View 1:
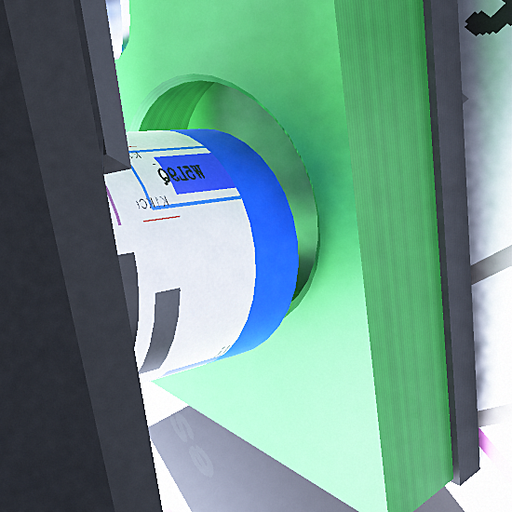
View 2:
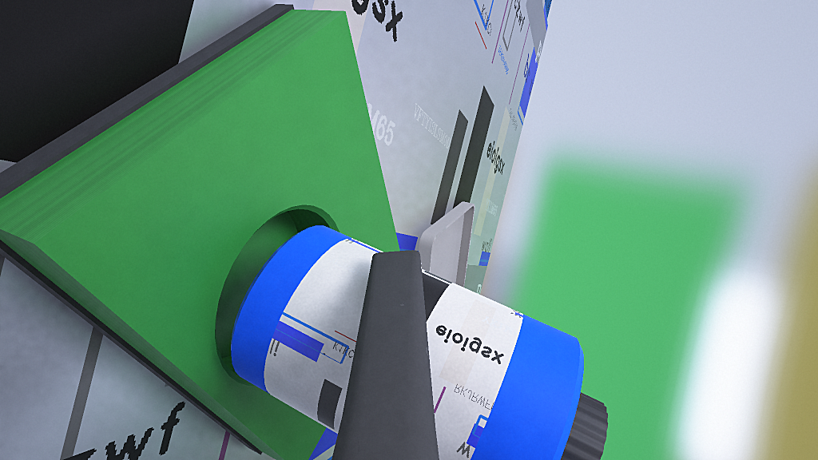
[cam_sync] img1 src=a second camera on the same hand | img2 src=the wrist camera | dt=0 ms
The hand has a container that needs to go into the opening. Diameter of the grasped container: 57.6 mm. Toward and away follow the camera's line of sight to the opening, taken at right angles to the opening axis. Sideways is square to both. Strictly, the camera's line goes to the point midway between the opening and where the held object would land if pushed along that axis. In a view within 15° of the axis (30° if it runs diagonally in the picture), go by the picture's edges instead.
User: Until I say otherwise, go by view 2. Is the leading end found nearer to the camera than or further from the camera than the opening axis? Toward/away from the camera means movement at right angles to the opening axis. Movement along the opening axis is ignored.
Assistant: nearer
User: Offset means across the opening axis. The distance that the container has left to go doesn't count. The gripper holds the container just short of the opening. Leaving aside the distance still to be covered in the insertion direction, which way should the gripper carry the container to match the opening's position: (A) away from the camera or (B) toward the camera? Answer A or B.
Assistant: A
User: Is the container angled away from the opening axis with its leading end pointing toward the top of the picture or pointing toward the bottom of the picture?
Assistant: up
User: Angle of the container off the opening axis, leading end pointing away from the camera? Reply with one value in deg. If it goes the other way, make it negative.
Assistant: -10.1
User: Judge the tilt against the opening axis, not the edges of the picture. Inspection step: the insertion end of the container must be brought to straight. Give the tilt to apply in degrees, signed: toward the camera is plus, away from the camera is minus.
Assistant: -10.1°
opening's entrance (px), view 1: (200, 207)
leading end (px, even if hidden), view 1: (204, 242)
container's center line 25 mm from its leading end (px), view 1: (123, 256)
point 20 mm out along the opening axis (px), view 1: (140, 230)
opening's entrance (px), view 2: (291, 294)
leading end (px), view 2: (287, 298)
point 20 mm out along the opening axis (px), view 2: (334, 310)
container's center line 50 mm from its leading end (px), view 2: (414, 363)
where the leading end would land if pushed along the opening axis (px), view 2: (275, 294)
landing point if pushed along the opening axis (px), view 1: (220, 235)
